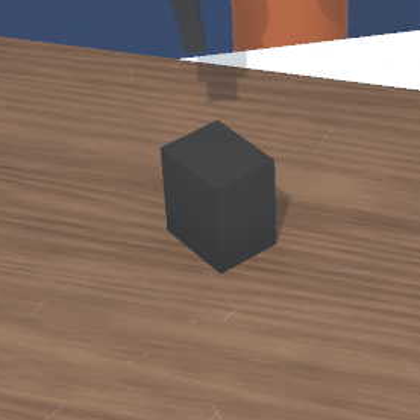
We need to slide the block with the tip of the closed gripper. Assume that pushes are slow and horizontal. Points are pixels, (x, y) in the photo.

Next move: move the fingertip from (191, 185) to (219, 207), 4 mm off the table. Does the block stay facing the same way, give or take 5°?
No.
